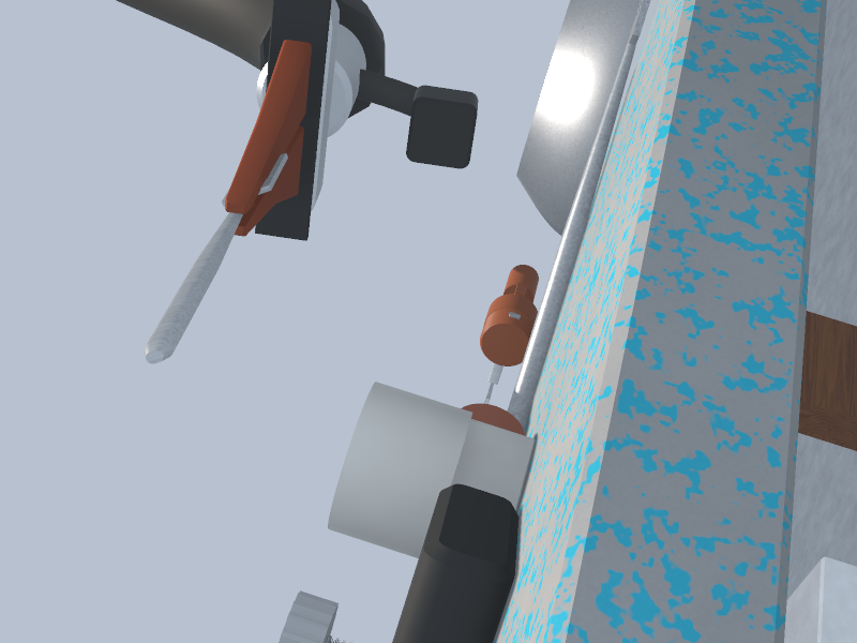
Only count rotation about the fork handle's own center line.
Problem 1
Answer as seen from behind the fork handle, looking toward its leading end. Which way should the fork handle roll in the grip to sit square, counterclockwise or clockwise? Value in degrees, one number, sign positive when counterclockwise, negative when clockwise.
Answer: 28
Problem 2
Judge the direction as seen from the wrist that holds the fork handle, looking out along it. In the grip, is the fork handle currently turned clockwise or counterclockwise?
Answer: clockwise
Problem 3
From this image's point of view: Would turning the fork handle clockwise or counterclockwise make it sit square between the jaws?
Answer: clockwise
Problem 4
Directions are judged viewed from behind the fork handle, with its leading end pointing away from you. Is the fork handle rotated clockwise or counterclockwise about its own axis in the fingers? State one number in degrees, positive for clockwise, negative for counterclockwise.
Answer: 28
